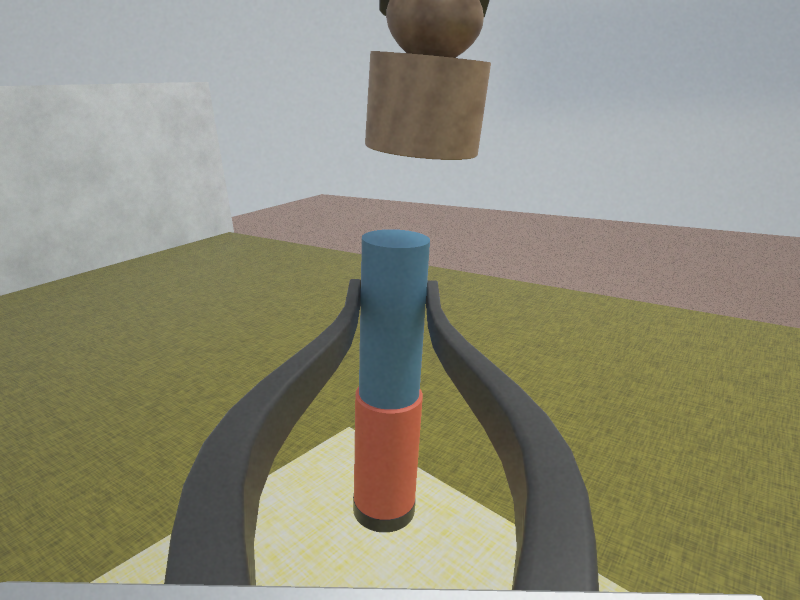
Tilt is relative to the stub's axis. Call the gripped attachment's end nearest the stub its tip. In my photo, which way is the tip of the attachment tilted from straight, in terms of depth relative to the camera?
Away from the camera

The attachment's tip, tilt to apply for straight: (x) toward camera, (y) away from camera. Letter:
x

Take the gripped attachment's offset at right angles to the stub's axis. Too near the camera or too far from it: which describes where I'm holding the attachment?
Too near the camera.

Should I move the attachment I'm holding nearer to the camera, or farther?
I should move it farther.

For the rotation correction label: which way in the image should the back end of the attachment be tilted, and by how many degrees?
Left, 2°

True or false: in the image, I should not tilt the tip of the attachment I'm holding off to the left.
True

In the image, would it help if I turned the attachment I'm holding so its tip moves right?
Yes

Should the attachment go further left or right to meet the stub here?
left

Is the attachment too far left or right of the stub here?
right
